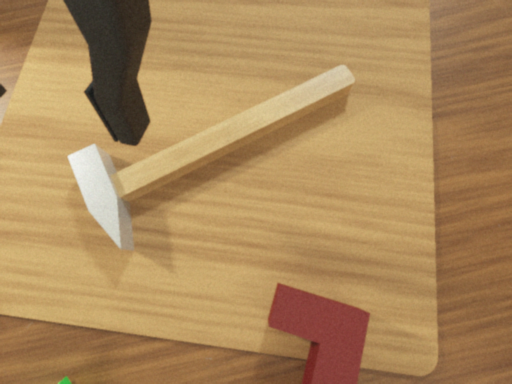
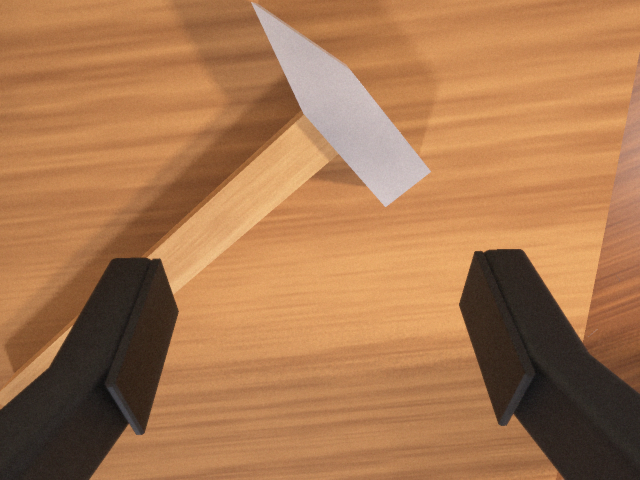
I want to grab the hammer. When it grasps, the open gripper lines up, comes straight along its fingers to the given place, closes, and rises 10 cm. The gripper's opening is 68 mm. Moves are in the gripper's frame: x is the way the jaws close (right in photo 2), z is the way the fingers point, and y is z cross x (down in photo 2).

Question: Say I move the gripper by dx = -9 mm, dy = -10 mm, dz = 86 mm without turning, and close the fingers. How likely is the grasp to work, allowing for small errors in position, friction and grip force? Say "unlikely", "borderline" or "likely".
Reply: borderline

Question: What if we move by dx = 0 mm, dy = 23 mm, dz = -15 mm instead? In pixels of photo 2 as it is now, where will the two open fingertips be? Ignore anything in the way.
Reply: (178, 396) and (462, 389)

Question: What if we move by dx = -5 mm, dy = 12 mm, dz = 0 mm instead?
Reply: (161, 319) and (434, 313)
